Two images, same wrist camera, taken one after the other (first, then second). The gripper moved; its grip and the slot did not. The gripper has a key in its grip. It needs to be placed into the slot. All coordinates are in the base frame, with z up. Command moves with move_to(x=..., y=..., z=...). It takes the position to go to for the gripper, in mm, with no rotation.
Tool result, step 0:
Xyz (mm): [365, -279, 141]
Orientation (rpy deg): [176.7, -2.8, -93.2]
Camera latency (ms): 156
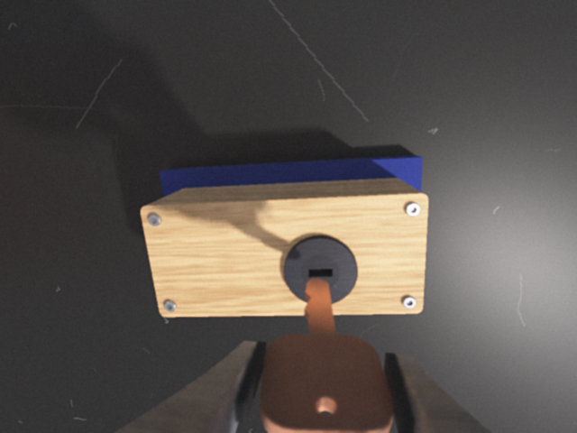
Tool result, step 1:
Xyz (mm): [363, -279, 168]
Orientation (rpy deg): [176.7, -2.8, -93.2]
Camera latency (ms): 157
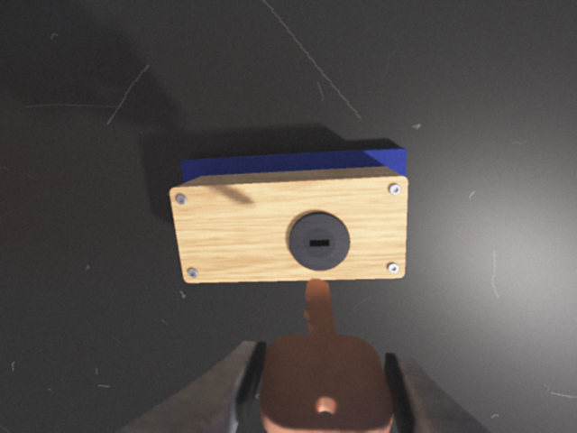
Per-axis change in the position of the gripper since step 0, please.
[-2, 0, 27]
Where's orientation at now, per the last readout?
[176.7, -2.8, -93.2]
